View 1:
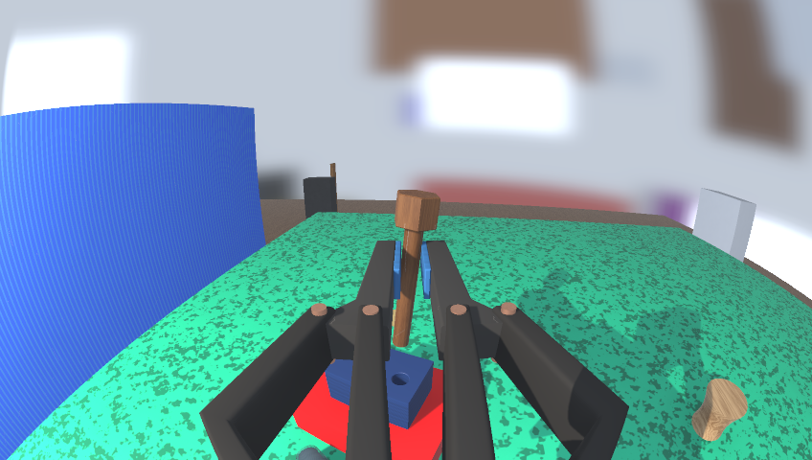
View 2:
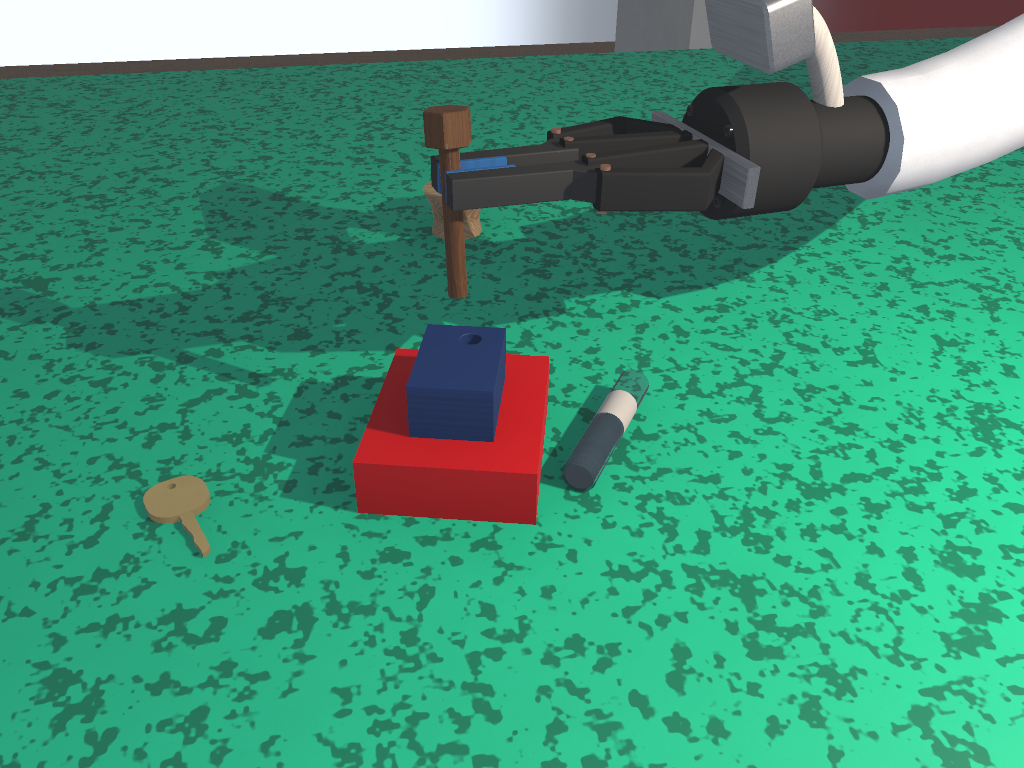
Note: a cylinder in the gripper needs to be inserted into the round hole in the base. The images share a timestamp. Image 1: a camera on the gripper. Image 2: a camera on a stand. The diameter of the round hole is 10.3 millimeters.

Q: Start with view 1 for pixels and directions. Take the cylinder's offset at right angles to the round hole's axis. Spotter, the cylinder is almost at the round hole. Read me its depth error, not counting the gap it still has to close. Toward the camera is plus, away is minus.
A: -5.7 mm
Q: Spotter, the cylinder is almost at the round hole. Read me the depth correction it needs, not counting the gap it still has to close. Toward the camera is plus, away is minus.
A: +5.7 mm
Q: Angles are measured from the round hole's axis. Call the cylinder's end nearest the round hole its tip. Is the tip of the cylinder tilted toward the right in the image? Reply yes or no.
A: no
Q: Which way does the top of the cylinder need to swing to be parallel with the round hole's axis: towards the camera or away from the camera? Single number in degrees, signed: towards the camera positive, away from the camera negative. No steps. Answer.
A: 0
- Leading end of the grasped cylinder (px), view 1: [400, 342]
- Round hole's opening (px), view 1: [400, 378]
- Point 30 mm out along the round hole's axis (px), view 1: [399, 340]
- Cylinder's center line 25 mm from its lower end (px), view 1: [405, 305]
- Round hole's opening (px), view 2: [470, 338]
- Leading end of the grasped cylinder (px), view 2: [458, 294]
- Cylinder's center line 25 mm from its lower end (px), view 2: [454, 242]
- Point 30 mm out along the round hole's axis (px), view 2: [469, 281]
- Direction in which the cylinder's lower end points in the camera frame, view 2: [0.03, 0.89, 0.45]
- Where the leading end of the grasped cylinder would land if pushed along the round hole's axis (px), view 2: [459, 340]
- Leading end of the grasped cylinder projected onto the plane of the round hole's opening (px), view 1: [400, 372]
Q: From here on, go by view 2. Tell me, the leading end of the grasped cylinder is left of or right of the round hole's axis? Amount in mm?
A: 5.5 mm left
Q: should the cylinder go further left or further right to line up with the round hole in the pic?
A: further right
